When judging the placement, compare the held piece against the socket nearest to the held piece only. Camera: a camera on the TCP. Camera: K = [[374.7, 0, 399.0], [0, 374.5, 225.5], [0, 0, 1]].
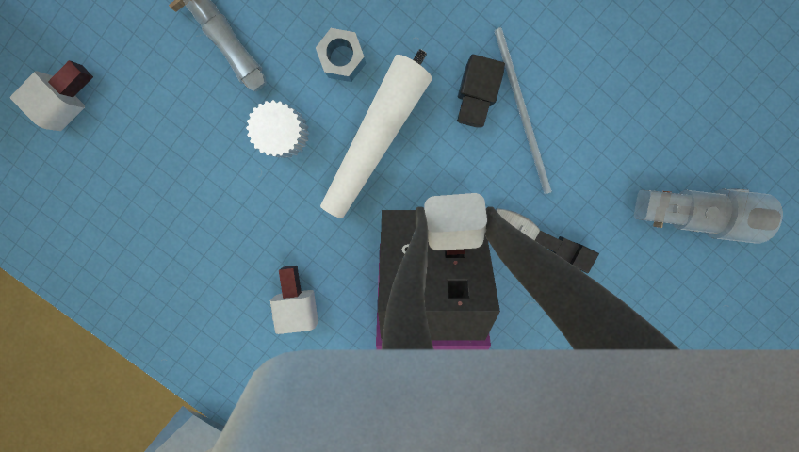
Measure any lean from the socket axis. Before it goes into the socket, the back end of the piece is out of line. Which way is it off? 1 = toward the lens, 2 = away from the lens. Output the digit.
1
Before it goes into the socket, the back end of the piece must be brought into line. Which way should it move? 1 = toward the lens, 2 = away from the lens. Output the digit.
2
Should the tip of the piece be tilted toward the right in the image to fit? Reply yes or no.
no
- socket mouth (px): (454, 249)
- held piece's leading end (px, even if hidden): (455, 246)
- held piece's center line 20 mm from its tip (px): (455, 231)
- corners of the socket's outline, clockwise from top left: (444, 242), (462, 242), (464, 257), (445, 257)
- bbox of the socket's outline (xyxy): [444, 242, 464, 257]
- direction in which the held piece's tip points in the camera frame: [0.13, 0.41, 0.90]
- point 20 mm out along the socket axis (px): (459, 227)
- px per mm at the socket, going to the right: 1.9
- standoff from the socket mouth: 3.0 mm
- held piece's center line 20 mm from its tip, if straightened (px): (459, 223)
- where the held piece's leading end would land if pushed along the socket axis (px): (454, 249)
